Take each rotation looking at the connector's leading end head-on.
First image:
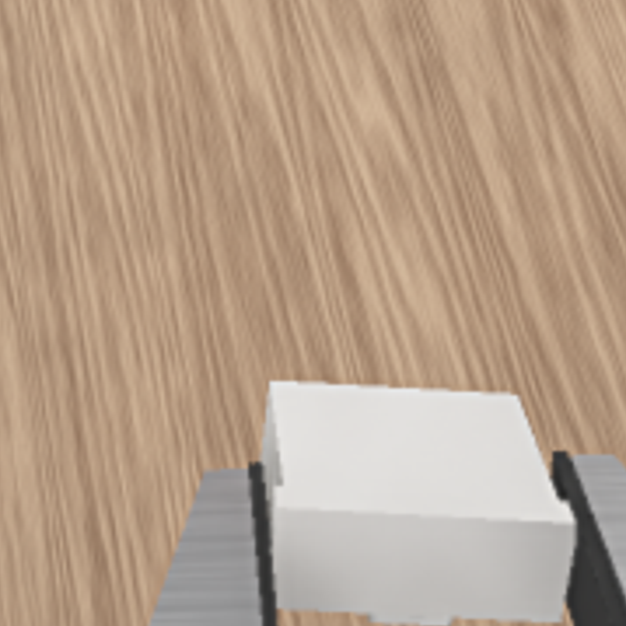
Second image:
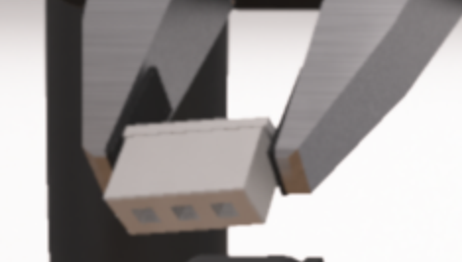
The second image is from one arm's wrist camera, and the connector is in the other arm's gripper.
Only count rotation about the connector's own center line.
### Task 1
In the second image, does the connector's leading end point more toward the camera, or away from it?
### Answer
Toward
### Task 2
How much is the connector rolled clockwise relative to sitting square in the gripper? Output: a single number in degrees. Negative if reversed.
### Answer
-6
